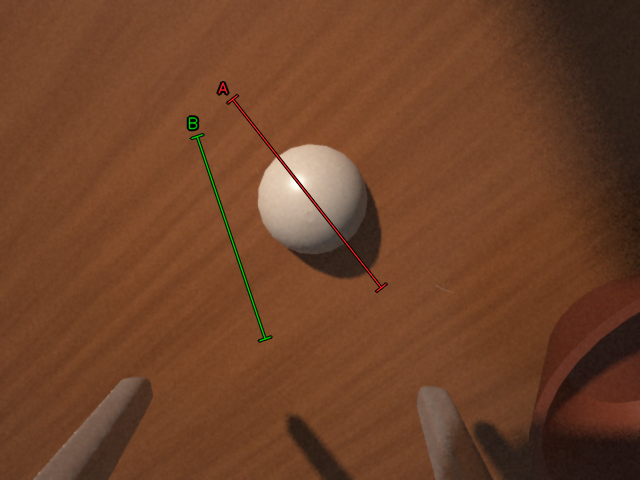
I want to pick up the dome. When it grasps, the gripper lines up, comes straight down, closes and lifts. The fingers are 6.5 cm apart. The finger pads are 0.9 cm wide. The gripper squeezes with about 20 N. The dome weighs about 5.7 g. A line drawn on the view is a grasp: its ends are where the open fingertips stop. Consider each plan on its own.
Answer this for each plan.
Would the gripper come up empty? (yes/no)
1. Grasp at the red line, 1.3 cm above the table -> yes
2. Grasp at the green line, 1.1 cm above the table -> yes
